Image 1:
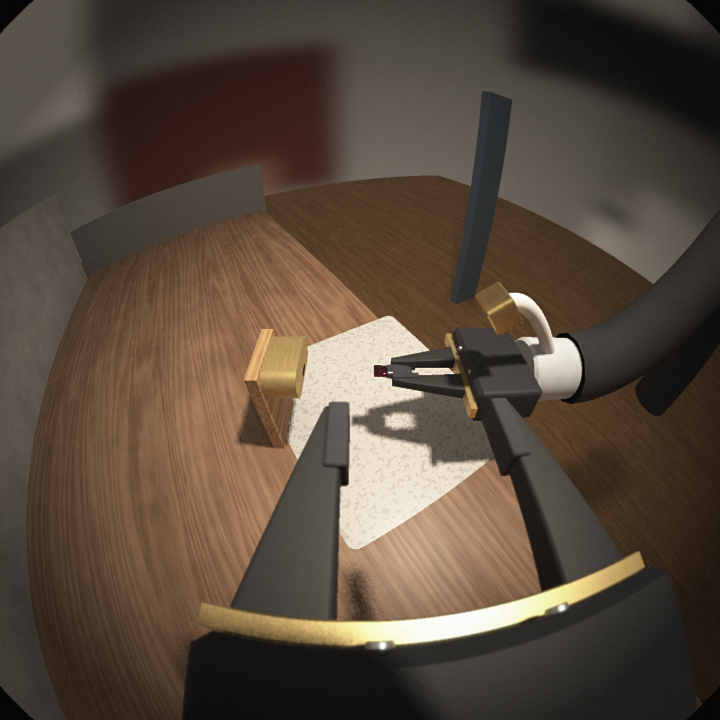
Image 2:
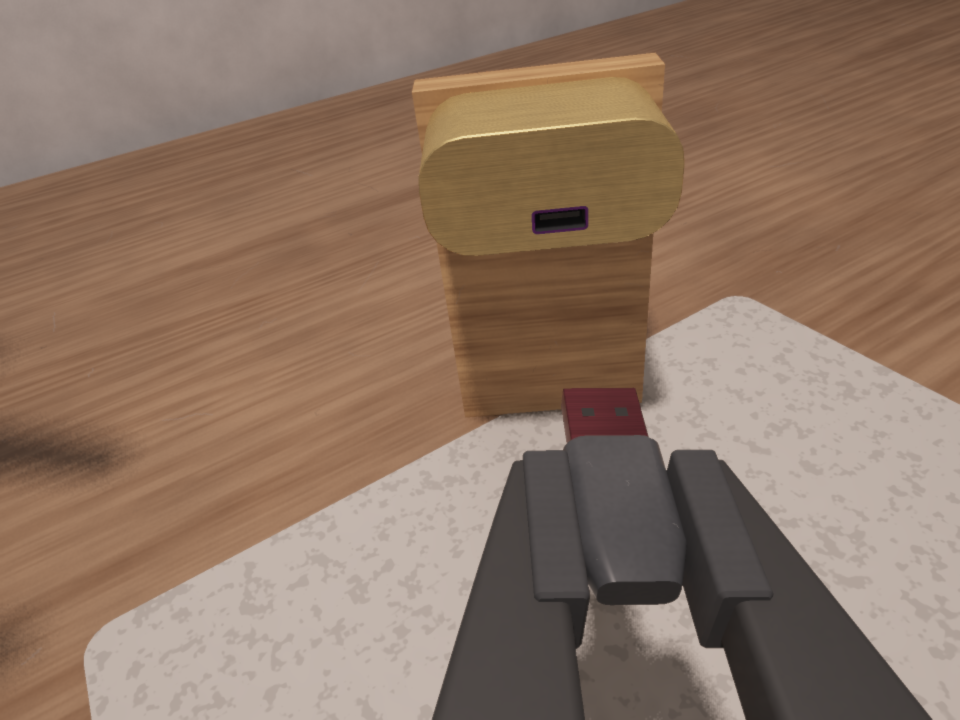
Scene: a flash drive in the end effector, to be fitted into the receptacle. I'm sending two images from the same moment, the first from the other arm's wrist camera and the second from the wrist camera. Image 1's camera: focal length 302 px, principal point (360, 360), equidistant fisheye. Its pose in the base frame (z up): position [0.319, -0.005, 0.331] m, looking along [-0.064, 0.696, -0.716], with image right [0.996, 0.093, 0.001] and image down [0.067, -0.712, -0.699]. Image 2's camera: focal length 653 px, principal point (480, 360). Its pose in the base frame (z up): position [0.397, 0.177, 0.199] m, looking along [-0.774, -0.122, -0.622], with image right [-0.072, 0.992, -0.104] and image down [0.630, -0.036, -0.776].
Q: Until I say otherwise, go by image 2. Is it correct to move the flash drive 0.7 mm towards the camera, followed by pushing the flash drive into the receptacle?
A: No. That move goes the wrong way. Swing the flash drive's rear end 3° towards the camera, pivoting on its leading end. Turn it 6° counterclockwise, as seen from its rear end. Shift the flash drive 0.7 mm away from the camera. Then guide it straight in.

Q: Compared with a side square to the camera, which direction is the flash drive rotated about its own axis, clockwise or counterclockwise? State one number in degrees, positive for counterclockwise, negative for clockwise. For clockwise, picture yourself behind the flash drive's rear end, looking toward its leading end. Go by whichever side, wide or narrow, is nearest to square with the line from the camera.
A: -15

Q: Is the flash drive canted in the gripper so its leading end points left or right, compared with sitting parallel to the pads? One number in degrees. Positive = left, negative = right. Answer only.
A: 0
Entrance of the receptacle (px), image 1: (303, 370)
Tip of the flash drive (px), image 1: (373, 370)
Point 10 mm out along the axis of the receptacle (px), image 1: (314, 370)
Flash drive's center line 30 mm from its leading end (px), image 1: (405, 372)
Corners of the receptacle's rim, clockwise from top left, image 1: (304, 363), (305, 367), (303, 376), (302, 373)
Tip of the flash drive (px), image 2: (597, 396)
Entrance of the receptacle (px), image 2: (560, 220)
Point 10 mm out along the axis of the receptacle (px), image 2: (564, 239)
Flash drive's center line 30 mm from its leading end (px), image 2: (631, 556)
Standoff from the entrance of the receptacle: 65.5 mm
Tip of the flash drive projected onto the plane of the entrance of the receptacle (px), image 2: (557, 218)
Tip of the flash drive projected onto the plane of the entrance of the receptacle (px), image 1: (303, 370)

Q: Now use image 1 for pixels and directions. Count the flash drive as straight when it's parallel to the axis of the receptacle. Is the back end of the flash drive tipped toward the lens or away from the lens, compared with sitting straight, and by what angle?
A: Away from the lens, 2°
